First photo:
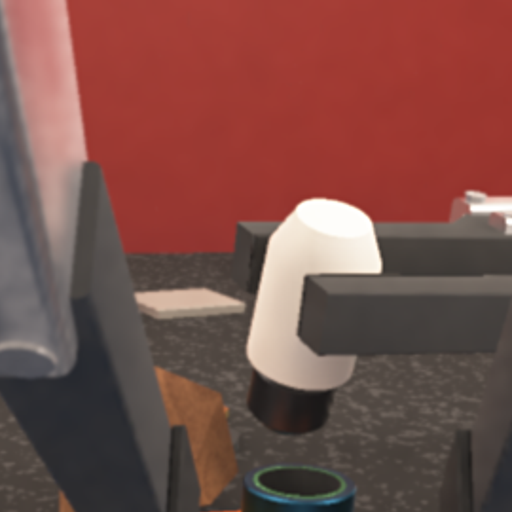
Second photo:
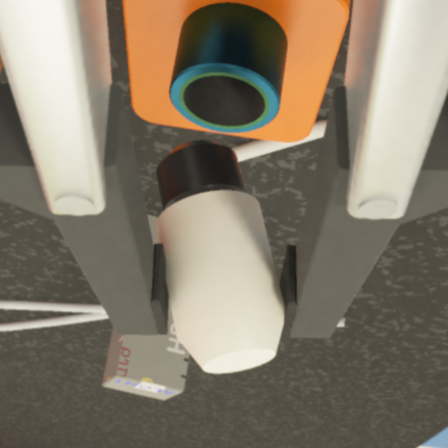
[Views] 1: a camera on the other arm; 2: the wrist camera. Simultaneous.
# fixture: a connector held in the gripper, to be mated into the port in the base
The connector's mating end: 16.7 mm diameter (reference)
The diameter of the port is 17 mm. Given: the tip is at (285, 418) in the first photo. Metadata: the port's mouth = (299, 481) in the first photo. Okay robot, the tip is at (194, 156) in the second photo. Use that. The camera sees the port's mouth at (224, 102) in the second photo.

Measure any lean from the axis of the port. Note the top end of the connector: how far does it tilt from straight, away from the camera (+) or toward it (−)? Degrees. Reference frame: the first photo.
-18°
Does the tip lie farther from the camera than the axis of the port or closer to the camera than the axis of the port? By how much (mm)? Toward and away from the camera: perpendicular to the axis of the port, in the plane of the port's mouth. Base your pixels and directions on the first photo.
farther, 2.9 mm
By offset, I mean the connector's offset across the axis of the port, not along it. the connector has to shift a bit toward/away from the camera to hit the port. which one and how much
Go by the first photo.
toward, 2.9 mm
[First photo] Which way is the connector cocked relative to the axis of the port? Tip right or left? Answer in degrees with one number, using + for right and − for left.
-8
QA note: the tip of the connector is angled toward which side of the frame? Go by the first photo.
Left
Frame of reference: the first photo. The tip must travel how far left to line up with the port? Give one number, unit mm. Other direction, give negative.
-3.8
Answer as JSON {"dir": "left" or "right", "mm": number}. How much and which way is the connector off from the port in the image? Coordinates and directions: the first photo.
{"dir": "left", "mm": 3.8}
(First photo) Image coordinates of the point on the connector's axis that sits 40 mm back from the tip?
(329, 236)
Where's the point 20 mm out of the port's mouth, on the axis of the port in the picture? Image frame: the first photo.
(307, 385)
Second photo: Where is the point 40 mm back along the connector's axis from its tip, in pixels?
(235, 342)
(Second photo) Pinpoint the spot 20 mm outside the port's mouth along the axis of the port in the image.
(210, 188)
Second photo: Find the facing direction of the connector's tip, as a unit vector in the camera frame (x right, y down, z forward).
[-0.19, -0.92, 0.34]
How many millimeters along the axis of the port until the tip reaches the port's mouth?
12.2 mm
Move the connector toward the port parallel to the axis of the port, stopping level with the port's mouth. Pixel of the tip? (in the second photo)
(203, 106)
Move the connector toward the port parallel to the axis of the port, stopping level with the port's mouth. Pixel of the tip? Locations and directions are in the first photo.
(281, 475)
